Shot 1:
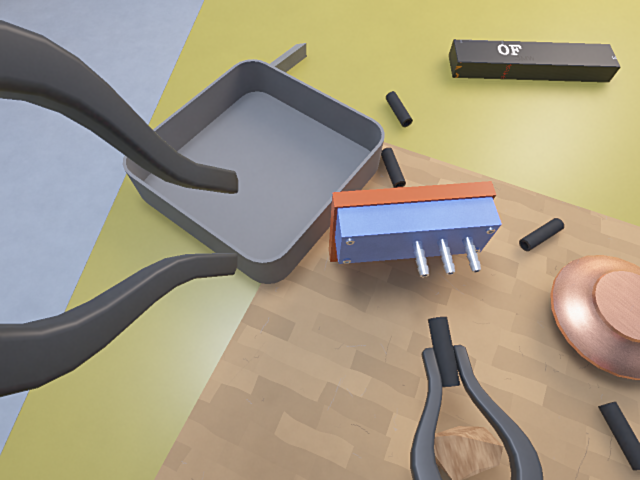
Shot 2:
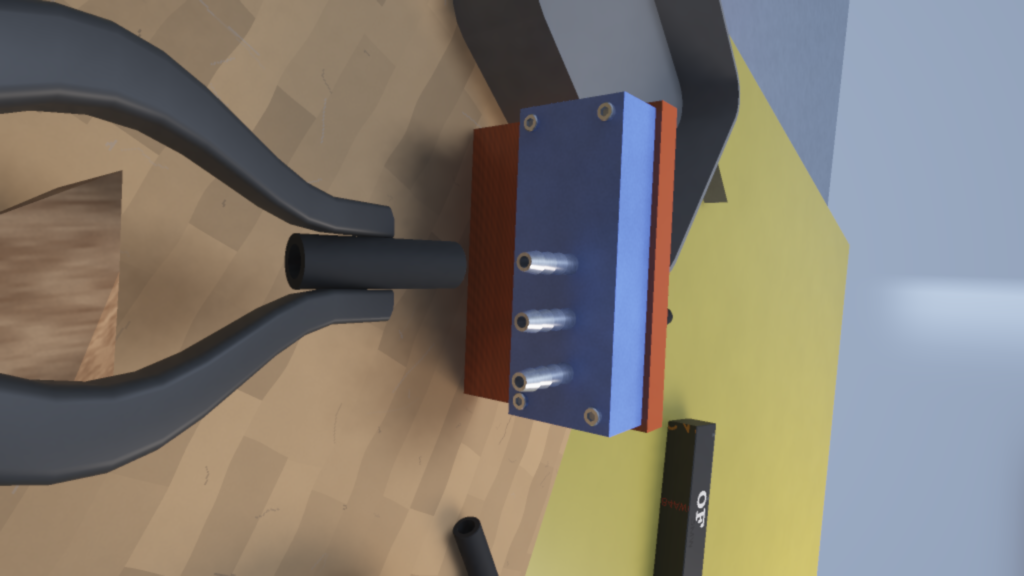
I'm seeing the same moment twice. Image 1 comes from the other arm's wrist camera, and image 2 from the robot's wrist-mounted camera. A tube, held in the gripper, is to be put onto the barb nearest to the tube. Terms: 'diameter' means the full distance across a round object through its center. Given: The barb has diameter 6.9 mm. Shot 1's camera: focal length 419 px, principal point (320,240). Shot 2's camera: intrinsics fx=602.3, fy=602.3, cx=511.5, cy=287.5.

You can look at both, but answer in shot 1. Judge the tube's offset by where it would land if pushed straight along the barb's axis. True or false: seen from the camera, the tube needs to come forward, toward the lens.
True

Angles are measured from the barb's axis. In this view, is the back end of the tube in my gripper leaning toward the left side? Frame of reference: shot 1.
Yes

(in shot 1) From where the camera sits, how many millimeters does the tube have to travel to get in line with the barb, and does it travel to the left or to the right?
1.5 mm, to the left

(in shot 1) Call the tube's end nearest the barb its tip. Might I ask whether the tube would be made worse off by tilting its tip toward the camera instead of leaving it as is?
Yes

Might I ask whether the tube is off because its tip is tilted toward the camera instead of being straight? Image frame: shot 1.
Yes

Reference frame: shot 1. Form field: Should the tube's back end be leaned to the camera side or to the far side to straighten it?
The back end should be leaned 11.6° to the camera side.
